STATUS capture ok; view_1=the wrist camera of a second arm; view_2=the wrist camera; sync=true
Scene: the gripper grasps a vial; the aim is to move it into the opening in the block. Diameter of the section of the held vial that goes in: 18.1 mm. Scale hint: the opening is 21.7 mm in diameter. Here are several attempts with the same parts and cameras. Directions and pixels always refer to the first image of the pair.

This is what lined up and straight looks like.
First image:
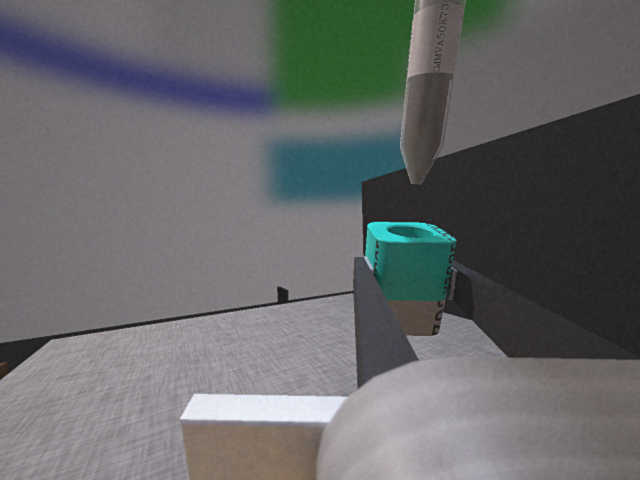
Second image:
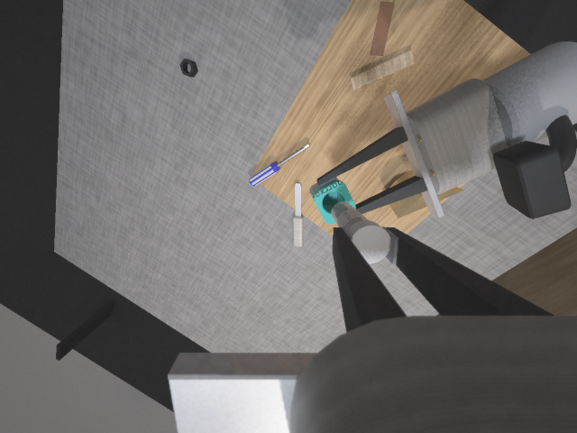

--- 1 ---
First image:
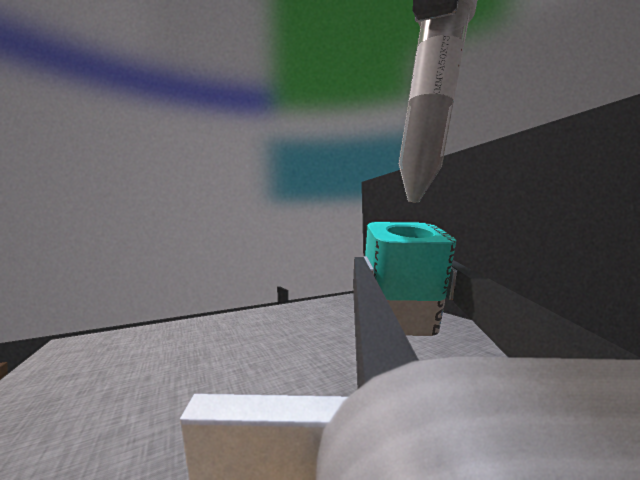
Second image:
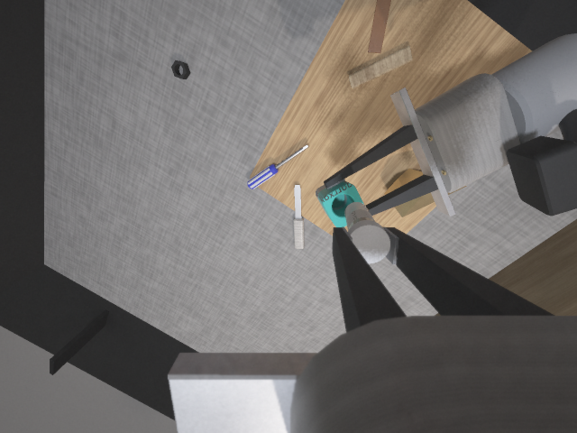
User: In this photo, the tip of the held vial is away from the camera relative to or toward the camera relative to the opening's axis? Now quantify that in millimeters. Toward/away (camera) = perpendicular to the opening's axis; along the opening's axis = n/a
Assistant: Toward, 5.7 mm
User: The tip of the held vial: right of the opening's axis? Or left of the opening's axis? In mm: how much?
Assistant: Left, 0.2 mm
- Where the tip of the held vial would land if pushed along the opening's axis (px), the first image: (409, 233)
